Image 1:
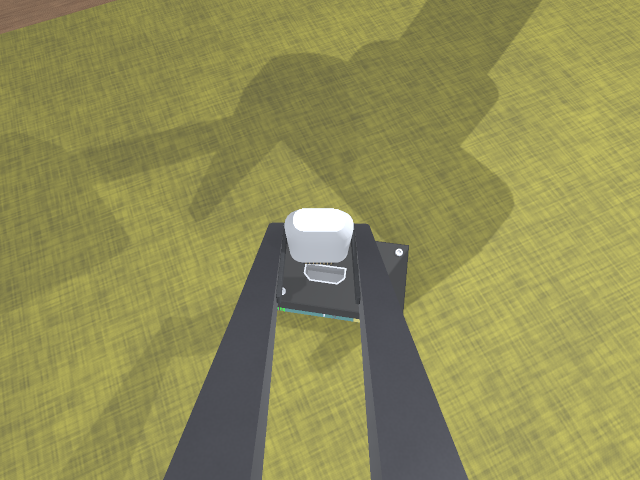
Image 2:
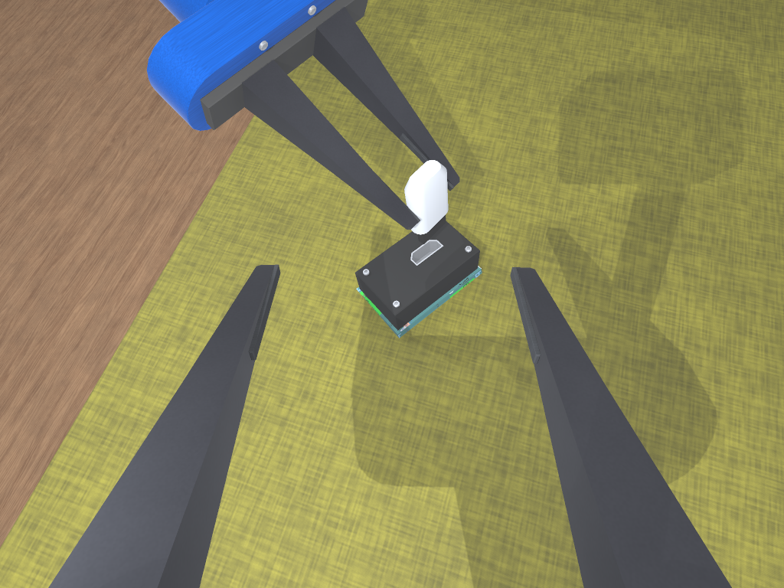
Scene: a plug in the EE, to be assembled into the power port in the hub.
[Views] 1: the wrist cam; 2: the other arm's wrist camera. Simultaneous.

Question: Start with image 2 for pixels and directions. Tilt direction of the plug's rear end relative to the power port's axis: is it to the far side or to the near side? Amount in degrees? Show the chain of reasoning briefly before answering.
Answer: Tip at (430, 230)
50 mm back along its center line: (425, 175)
If it were straight, that would be at (429, 174)
The difference has a component of 1.0 px to the near side
At about 1.41 px/mm, that's 1.0 / 1.41 = 0.7 mm
Its rear end leans asin(0.7 / 50) = 1° that way, so its tip points to the far side
=> 1° to the near side
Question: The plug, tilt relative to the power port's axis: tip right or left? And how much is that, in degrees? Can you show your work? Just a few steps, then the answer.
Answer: Tip at (430, 230)
50 mm back along its center line: (425, 175)
If it were straight, that would be at (429, 174)
The difference has a component of 3.8 px left
At about 1.88 px/mm, that's 3.8 / 1.88 = 2.0 mm
Its rear end leans asin(2.0 / 50) = 2° that way, so its tip points right
=> 2° right
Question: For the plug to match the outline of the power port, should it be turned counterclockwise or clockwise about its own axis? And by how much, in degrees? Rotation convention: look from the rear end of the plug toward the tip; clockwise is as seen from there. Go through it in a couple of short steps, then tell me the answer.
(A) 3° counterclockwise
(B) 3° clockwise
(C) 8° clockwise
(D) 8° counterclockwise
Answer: Across its tip, its midline runs from (419, 241) to (441, 219)
Matched to the power port, that would run from (417, 240) to (443, 221)
So it's rolled about 8° counterclockwise
=> C
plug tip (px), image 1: (318, 257)
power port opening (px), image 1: (324, 273)
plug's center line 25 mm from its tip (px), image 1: (318, 241)
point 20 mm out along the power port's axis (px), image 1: (323, 263)
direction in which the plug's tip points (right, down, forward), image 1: [0.00, 0.30, 0.95]
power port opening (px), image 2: (425, 251)
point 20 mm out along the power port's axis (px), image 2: (424, 233)
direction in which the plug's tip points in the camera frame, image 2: [0.13, 0.47, 0.87]
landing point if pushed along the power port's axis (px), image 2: (430, 250)
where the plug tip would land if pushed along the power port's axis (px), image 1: (320, 269)
